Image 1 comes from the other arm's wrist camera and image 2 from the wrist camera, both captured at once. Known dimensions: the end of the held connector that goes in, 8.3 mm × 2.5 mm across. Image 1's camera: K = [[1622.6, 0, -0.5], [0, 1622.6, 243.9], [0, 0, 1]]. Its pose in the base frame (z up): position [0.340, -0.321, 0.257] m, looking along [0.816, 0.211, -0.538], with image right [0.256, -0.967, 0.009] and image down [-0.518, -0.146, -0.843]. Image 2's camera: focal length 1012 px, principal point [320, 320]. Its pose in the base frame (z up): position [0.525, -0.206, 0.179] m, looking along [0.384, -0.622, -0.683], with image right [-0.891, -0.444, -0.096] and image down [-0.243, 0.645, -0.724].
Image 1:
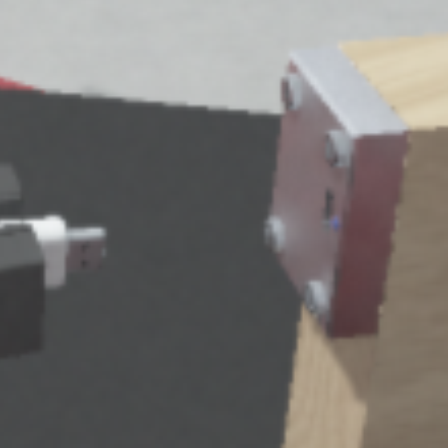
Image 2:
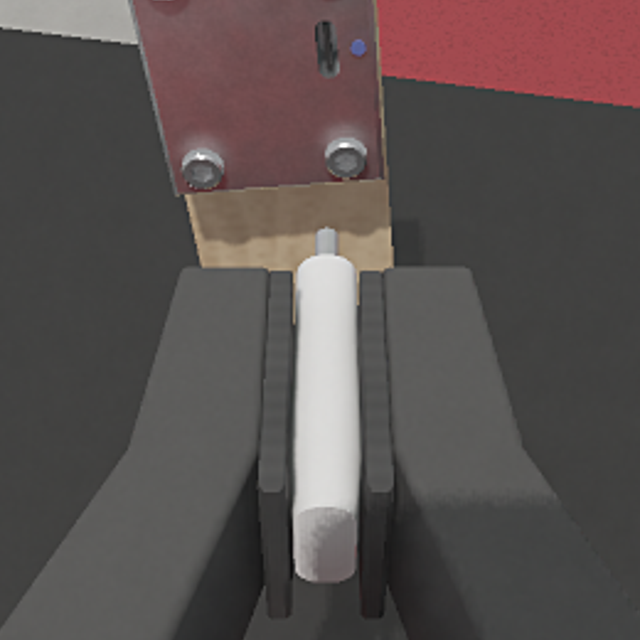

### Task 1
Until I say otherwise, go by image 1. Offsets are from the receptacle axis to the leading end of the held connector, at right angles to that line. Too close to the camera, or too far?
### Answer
Too far.
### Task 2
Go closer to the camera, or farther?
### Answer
Closer.
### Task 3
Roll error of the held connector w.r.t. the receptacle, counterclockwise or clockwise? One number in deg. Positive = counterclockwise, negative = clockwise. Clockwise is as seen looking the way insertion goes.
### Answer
-5
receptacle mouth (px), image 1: [327, 210]
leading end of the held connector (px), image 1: [101, 248]
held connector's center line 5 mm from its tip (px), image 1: [73, 251]
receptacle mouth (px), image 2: [327, 49]
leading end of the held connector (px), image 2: [326, 256]
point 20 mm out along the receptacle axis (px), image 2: [327, 130]
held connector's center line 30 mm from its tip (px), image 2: [325, 471]
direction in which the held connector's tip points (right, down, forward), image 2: [0.01, -0.68, 0.74]
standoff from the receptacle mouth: 40.1 mm
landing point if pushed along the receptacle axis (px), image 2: [327, 71]
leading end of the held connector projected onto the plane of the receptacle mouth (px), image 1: [324, 226]
